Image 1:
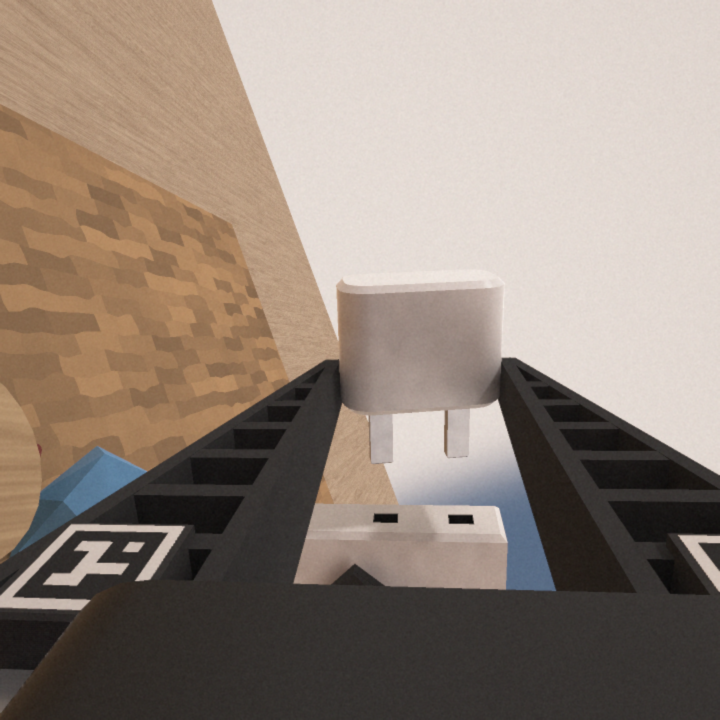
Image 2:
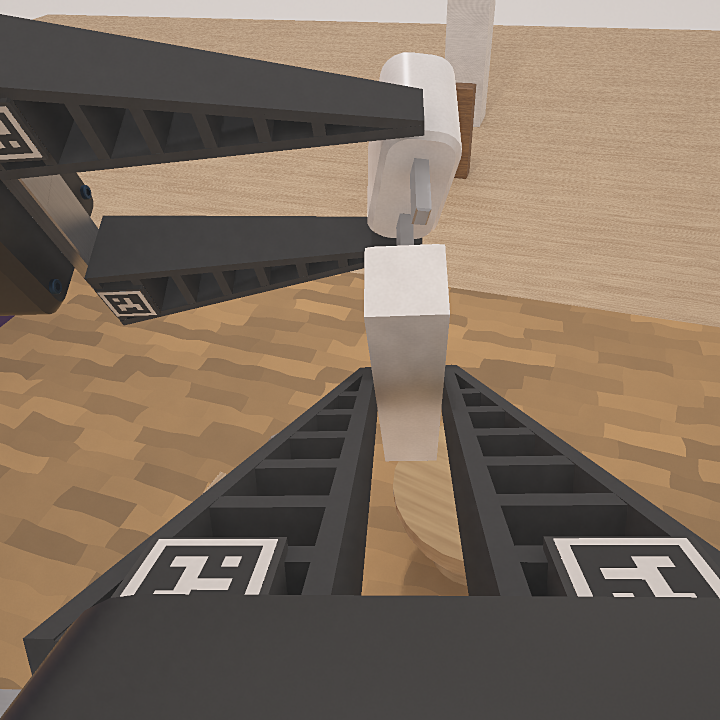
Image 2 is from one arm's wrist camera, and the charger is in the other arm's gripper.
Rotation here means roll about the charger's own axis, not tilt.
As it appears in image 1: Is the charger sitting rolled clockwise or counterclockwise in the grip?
Counterclockwise
